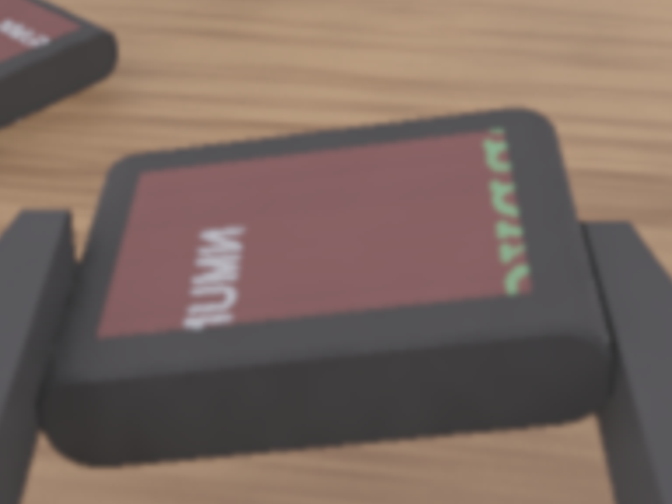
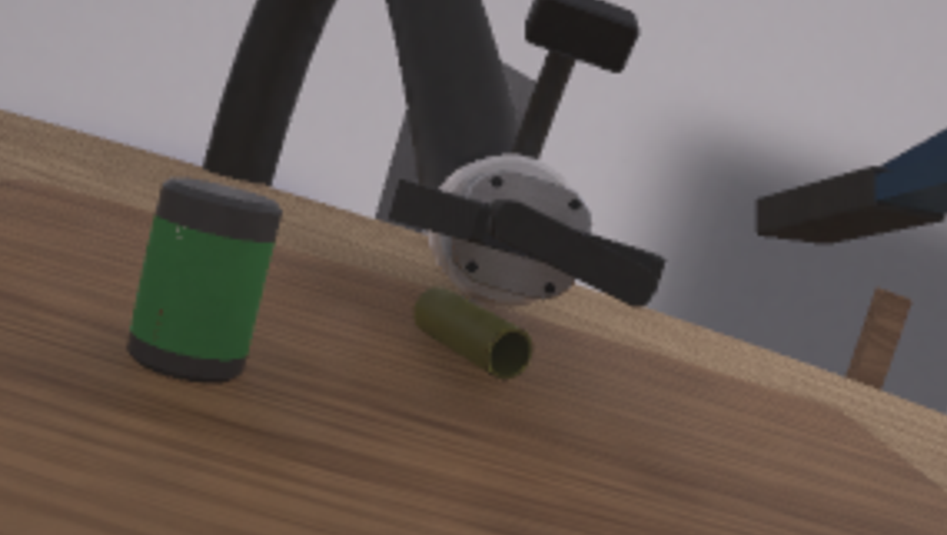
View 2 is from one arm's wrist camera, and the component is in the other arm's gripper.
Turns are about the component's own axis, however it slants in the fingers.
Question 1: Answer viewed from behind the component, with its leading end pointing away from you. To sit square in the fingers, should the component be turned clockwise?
Yes
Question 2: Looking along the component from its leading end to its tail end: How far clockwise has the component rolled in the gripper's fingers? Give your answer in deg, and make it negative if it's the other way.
11
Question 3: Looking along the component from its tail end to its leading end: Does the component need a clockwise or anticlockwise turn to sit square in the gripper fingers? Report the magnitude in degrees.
11° clockwise
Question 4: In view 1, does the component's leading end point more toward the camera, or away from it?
Away
